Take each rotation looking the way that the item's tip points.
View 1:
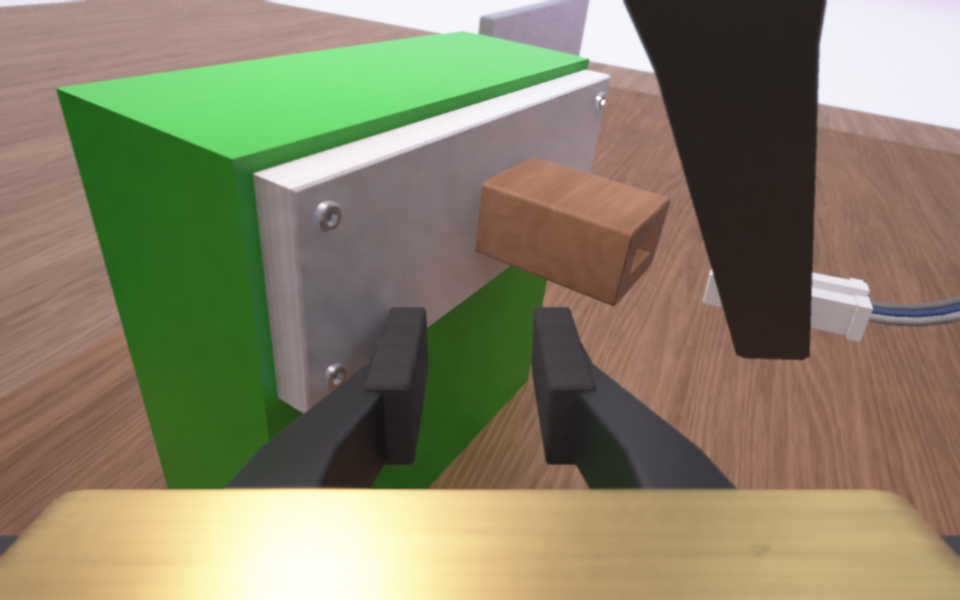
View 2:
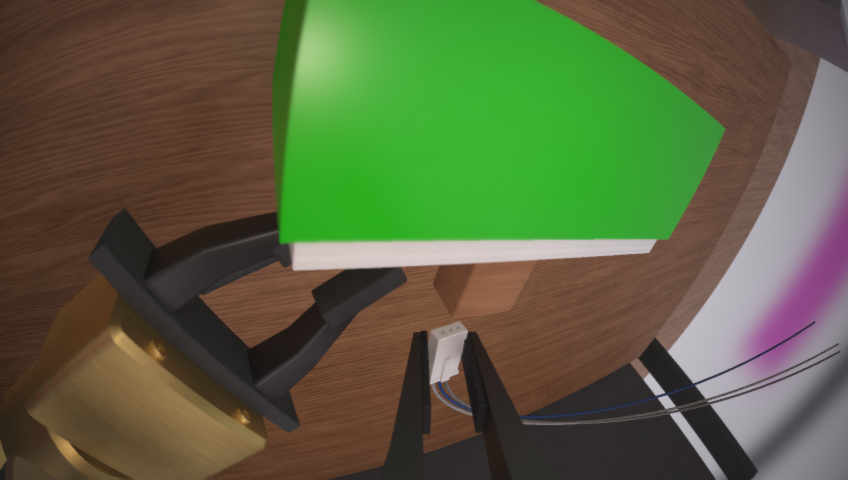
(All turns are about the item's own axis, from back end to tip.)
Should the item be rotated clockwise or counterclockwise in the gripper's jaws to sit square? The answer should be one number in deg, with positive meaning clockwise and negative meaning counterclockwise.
-28
